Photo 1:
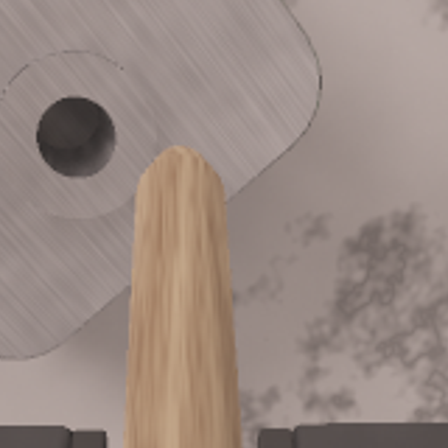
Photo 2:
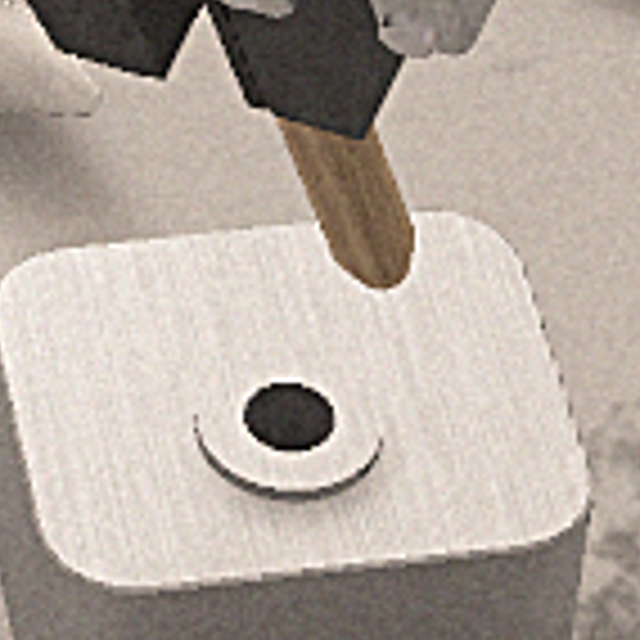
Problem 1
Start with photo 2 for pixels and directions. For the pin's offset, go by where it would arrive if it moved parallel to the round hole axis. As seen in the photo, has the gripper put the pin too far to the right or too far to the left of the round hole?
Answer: It has put it too far to the right.
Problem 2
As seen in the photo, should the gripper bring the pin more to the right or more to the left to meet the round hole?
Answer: It should bring it more to the left.
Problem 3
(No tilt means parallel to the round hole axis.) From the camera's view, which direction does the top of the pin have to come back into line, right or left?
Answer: Right
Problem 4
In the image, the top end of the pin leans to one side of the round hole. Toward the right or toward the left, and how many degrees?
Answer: Toward the left, 14°
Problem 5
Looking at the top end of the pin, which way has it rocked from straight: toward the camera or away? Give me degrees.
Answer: Toward the camera, 13°
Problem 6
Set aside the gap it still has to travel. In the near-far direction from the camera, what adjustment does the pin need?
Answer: Move it farther from the camera.
